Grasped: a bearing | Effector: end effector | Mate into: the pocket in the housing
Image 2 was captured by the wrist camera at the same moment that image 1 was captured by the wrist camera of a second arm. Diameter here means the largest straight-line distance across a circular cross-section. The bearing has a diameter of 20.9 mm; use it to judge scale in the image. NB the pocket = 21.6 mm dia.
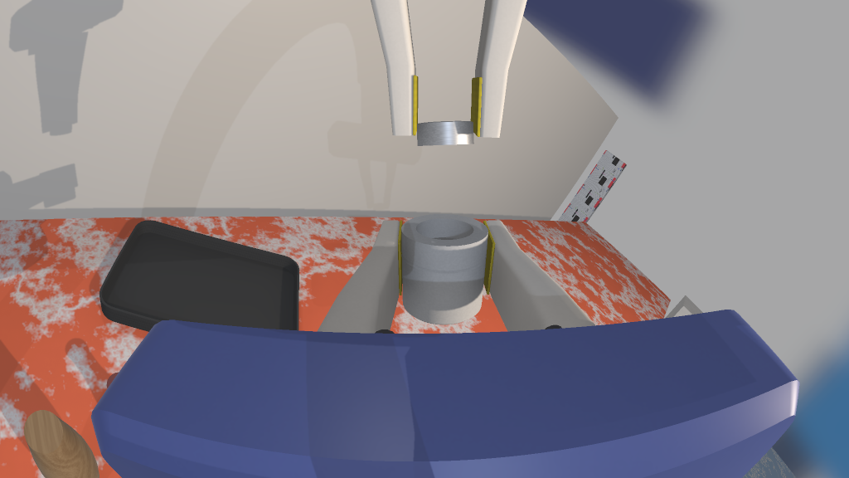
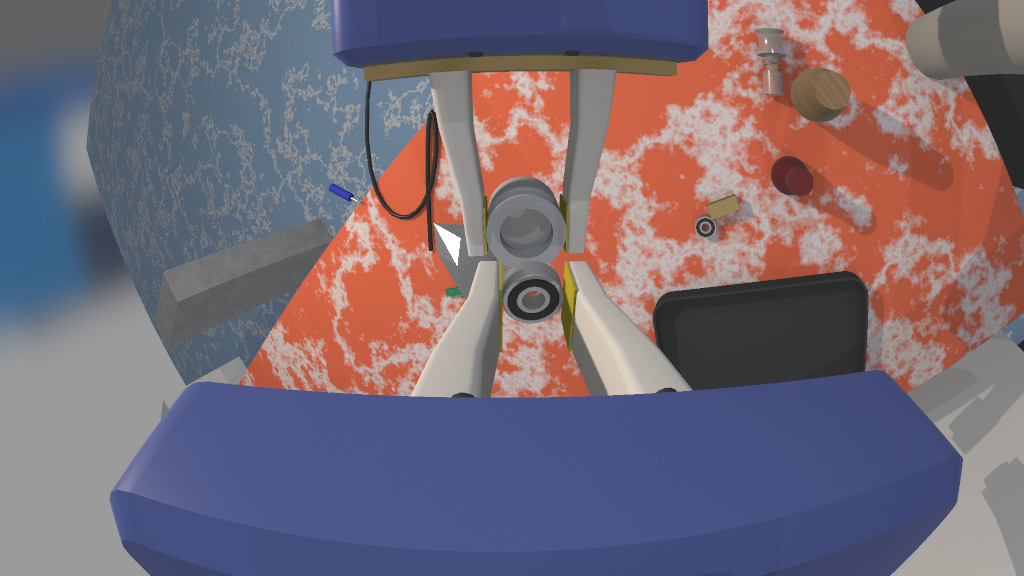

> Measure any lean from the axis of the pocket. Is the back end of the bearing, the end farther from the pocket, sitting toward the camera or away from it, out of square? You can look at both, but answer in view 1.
Away from it

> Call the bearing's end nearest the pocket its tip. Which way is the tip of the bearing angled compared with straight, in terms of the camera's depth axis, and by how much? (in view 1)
Toward the camera, 8°

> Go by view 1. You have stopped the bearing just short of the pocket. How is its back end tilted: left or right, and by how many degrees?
Left, 4°

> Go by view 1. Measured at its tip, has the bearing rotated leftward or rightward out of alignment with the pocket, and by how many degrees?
Rightward, 4°

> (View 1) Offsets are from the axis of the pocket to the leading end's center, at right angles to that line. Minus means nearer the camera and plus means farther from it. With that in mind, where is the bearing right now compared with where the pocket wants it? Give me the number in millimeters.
+7.9 mm
